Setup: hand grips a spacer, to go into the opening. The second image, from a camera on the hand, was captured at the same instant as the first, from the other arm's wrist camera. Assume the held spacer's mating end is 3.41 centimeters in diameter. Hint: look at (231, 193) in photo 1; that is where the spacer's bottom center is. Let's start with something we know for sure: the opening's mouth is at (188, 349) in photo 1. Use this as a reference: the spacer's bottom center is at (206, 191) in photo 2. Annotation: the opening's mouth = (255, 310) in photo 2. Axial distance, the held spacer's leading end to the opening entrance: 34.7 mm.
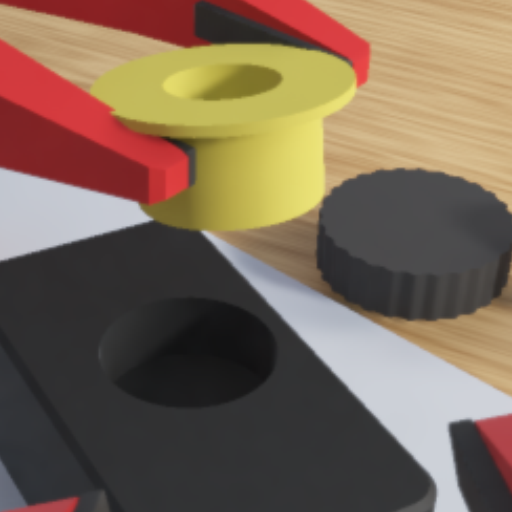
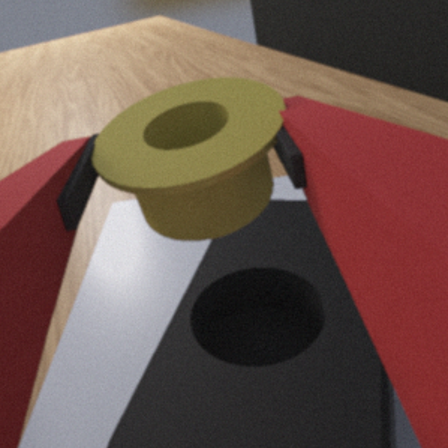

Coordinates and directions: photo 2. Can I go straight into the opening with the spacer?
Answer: Not yet. Swing the spacer's upper end 4.3° right and 9.7° away from the camera, pivoting on its bottom. Move the spacer 6.6 mm right and 4.8 mm towards the camera. Then guide it straight in.
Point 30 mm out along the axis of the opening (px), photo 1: (187, 220)
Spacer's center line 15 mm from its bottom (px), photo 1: (225, 112)
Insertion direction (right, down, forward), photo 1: [-0.04, 0.73, 0.68]
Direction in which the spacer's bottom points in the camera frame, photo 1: [0.05, 0.83, 0.55]
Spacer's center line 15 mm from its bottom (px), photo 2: (191, 143)
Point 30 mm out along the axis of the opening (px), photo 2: (237, 212)
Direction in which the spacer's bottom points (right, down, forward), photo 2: [0.27, 0.85, 0.46]
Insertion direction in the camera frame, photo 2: [0.20, 0.93, 0.31]
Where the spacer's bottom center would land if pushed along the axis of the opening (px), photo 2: (229, 302)
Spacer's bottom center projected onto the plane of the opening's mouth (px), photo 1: (228, 344)
